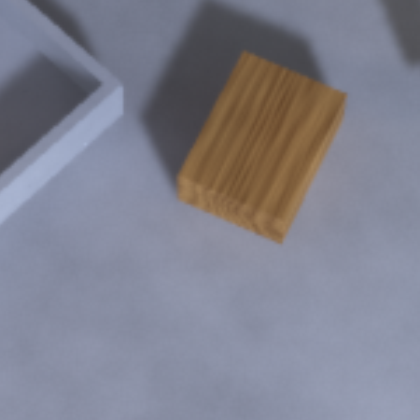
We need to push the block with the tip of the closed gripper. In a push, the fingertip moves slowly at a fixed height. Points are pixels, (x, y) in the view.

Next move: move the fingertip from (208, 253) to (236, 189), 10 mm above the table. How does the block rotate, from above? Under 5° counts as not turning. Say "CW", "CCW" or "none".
none
